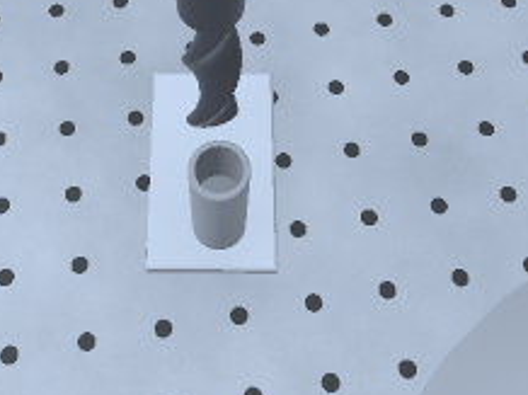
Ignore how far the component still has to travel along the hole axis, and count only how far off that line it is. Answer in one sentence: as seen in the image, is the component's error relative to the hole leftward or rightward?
Its error is leftward.
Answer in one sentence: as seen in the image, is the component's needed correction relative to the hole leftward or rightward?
Its needed correction is rightward.
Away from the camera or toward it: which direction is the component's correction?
Toward the camera.
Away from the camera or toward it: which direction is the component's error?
Away from the camera.
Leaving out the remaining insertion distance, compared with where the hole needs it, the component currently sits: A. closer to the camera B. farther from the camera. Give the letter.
B
